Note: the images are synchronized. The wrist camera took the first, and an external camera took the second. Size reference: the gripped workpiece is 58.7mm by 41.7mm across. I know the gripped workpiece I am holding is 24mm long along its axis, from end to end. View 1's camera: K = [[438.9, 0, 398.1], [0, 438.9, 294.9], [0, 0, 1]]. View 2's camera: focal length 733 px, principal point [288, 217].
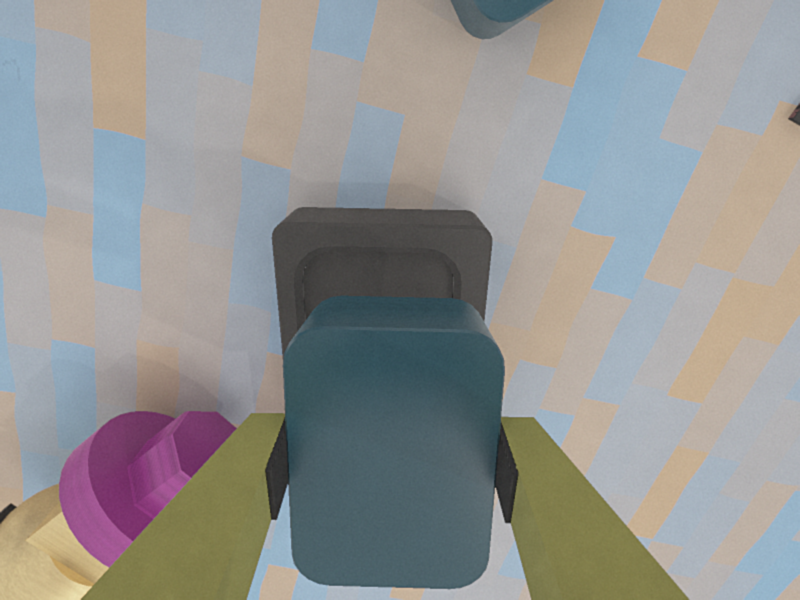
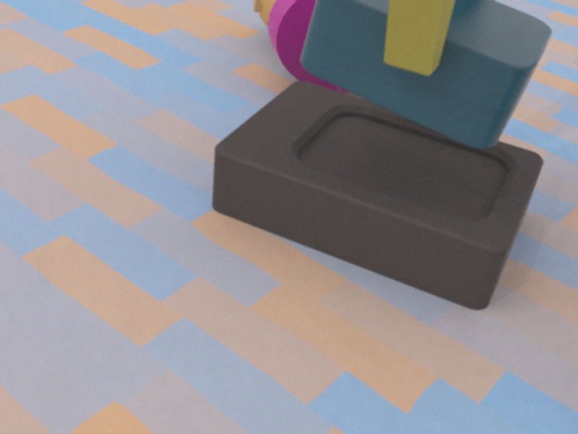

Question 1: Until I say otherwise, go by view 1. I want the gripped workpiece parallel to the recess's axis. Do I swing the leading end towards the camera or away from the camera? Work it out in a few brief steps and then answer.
If it were straight, the gripped workpiece would be seen about 37° from end-on
It's seen about 29° from end-on
Its tail end leans 37 - 29 = 8° towards the camera, so its leading end points away from the camera
So: Towards

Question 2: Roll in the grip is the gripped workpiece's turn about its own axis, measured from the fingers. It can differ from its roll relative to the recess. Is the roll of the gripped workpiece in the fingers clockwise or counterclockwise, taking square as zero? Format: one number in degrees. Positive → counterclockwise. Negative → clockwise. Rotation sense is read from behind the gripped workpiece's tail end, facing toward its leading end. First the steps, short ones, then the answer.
Across its leading end, its midline runs from [313, 407] to [475, 411]
Square in the fingers, that would run from [313, 407] to [475, 411]
So it's rolled about 0°
So: 0

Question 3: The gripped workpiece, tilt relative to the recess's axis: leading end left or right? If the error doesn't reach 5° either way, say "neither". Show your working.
Leading end at [394, 409]
20 mm back along its center line: [392, 457]
If it were straight, that would be at [393, 468]
The difference has a component of 2.1 px left
At about 4.8 px/mm, that's 2.1 / 4.8 = 0.4 mm
Its tail end leans asin(0.4 / 20) = 1° that way, so its leading end points right
So: neither

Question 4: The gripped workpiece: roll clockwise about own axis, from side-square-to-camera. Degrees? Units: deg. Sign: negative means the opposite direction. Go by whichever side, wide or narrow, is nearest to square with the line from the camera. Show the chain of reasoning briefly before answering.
Across its leading end, its midline runs from [313, 407] to [475, 411]
Square to the camera, that would run from [313, 405] to [475, 413]
So it's rolled about 1° counterclockwise
So: -1

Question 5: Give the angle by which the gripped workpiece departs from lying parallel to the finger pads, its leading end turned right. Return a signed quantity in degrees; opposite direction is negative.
+1

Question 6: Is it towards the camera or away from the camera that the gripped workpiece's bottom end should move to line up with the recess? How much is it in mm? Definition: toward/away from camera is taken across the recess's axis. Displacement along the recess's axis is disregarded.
Towards, 1.9 mm

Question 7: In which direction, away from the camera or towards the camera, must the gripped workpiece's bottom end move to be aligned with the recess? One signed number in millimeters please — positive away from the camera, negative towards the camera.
-1.9
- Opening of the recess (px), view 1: [377, 350]
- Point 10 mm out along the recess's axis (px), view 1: [376, 367]
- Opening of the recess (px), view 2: [405, 156]
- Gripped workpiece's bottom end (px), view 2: [410, 83]
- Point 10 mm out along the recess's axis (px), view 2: [412, 128]
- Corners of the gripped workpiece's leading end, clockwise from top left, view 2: [292, 66], [348, 24], [519, 99], [488, 155]
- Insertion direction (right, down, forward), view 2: [-0.10, 0.81, 0.58]
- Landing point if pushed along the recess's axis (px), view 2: [393, 161]
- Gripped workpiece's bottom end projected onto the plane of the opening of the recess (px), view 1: [395, 356]
